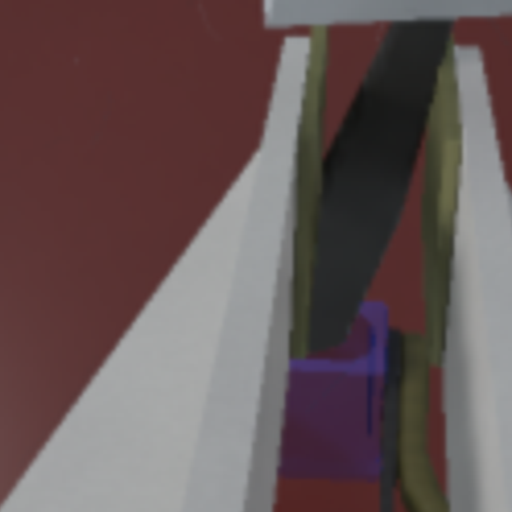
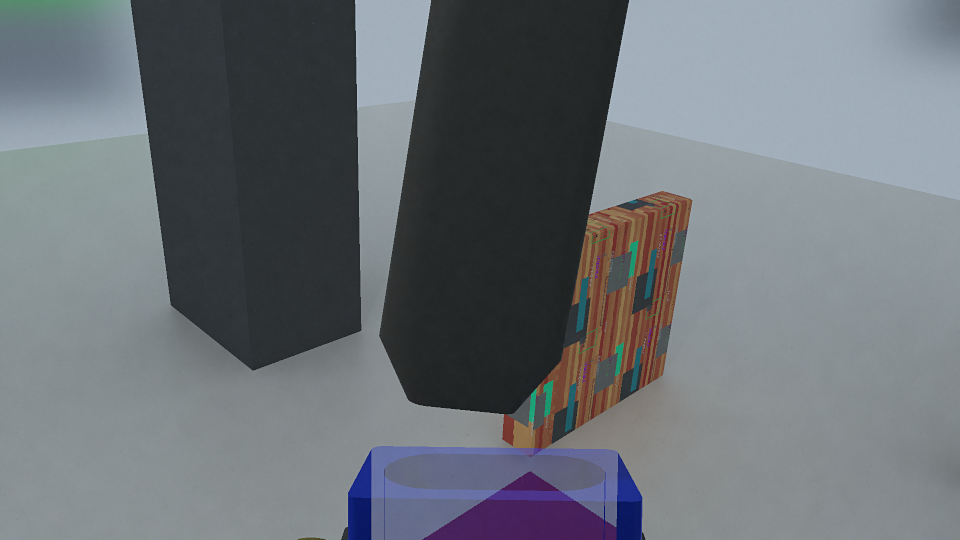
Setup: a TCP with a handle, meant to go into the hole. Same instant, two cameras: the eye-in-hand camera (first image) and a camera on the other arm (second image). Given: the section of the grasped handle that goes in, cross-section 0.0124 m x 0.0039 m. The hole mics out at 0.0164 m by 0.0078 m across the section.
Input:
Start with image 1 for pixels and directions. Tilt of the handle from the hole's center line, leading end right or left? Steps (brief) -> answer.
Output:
Leading end at (299, 345)
50 mm back along its center line: (358, 191)
If it were straight, that would be at (289, 162)
The difference has a component of 67.8 px right
At about 8.87 px/mm, that's 67.8 / 8.87 = 7.6 mm
Its back end leans asin(7.6 / 50) = 9° that way, so its leading end points left
Answer: left
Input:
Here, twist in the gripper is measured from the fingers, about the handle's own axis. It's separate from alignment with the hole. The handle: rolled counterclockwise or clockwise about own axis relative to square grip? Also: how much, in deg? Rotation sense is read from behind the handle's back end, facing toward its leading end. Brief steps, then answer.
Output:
Across its leading end, its midline runs from (273, 348) to (325, 343)
Square in the fingers, that would run from (273, 342) to (326, 348)
So it's rolled about 12° counterclockwise
Answer: 12° counterclockwise
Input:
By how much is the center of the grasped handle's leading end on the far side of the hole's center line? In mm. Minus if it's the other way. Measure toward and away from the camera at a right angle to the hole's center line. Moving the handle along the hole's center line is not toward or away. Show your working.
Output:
Image 1: leading end at (299, 345), hole at (318, 334)
Image 2: leading end at (462, 404), hole at (494, 471)
Let g be the gap along the axis, d the offset away from image 1's camera, and s the offset to the right in image 1
s ≈ -2.7 mm
In image 1 it looks -1.4 mm out along the axis: 0.42 g + 0.91 d + 0.01 s = -1.4
In image 2 it looks 4.3 mm out along the axis: 0.95 g + 0.32 d + 0.04 s = 4.3
Solving: g = 6.1 mm, d = -4.3 mm
Answer: -4.3
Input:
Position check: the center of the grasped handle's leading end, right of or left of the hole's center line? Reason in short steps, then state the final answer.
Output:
Leading end at (299, 345), hole at (318, 334)
Gap along the axis ≈ 6.1 mm
Pushed straight in, it lands at (300, 363)
Its miss has a component of 18.9 px left
Scale that way ≈ 6.93 px/mm
Offset = 18.9 / 6.93 = 2.7 mm
Answer: left
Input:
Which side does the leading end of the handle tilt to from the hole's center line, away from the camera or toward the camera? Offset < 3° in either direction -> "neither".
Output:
away
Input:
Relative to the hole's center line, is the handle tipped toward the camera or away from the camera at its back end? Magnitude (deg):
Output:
4° toward
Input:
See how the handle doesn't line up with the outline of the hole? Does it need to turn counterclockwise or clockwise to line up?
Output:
clockwise
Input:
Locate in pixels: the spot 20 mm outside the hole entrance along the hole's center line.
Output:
(316, 272)
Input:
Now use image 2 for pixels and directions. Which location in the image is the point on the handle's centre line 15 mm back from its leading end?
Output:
(500, 183)
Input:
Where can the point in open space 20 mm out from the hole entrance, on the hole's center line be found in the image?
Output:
(497, 200)
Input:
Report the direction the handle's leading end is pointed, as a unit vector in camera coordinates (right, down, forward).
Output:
[-0.17, 0.98, 0.13]
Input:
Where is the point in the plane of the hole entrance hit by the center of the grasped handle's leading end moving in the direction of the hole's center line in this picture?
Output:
(461, 493)
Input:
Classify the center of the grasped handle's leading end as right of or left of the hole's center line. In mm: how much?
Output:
2.3 mm left
